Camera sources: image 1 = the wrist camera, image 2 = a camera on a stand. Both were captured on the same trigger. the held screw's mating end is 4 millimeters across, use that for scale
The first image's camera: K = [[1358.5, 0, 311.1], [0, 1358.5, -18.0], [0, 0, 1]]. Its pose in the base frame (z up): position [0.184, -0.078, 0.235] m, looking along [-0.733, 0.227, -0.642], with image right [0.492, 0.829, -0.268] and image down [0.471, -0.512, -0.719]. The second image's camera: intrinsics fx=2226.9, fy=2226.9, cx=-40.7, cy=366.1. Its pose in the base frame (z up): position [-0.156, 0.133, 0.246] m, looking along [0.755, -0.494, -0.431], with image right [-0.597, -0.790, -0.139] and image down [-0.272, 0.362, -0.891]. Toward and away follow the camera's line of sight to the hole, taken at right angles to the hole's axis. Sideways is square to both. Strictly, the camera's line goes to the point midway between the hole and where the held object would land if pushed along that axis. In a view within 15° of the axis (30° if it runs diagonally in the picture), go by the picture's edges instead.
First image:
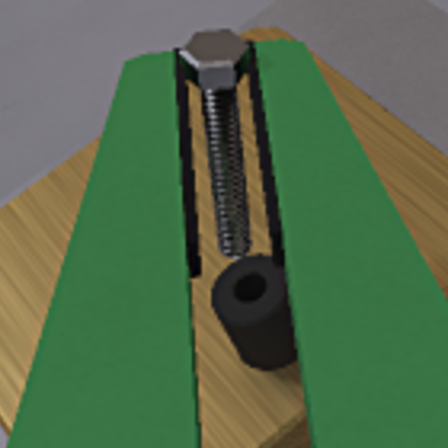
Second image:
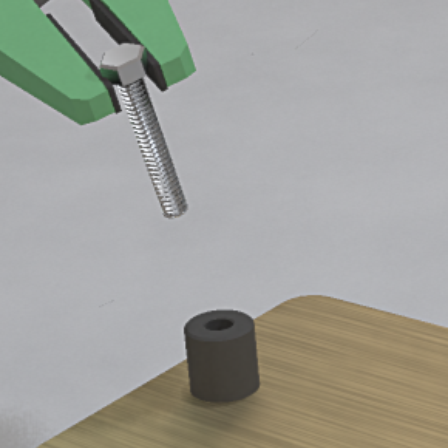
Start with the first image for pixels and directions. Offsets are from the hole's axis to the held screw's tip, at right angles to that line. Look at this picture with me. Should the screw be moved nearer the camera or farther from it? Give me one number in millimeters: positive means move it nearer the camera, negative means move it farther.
-8 mm
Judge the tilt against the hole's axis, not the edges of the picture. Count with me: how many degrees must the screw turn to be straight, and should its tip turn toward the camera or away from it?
3 degrees, away from the camera.
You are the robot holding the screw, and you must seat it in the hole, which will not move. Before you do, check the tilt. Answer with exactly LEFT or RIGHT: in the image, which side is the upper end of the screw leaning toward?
RIGHT
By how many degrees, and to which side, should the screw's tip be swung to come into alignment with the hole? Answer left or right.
15 degrees, right
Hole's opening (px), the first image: [250, 287]
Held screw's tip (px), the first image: [235, 247]
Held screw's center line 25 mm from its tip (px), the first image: [216, 68]
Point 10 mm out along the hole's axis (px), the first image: [225, 238]
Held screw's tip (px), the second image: [175, 211]
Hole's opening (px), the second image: [218, 323]
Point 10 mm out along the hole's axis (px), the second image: [212, 262]
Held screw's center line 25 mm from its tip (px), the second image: [127, 71]
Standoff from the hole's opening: 16 mm
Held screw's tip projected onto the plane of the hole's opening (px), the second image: [186, 310]
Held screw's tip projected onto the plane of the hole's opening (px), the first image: [276, 328]
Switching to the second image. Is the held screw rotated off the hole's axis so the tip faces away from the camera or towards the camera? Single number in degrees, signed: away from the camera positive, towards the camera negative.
11
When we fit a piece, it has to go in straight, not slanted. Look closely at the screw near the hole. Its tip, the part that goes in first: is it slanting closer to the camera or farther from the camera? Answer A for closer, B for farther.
B
